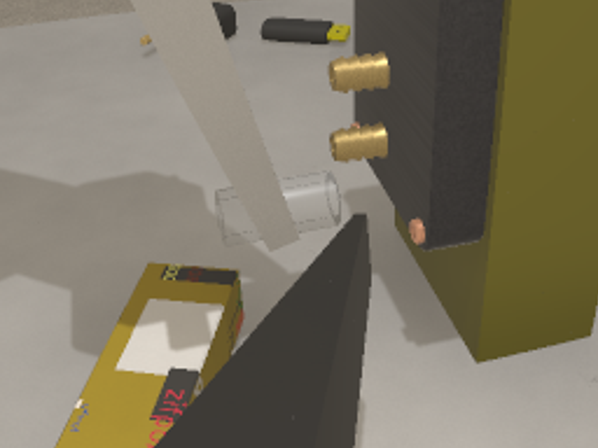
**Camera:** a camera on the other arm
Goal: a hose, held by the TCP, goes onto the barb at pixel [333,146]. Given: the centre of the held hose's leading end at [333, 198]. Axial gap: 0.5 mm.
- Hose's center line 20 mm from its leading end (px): [260, 211]
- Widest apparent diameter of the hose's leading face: 56 px
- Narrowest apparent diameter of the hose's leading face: 13 px
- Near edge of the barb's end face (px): [336, 145]
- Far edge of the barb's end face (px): [330, 147]
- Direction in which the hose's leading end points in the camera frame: [0.94, -0.18, 0.30]
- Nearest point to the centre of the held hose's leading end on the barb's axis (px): [331, 147]
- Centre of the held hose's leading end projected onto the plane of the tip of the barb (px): [334, 197]

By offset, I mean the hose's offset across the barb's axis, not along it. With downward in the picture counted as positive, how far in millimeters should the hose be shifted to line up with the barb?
-13.4 mm

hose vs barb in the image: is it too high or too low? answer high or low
low

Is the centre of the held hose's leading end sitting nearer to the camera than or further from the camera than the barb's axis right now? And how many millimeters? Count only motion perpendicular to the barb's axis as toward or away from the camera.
Hard to tell from this view: probably between 5.0 mm further and 17.0 mm further. I'd look again from closer, or from another side.
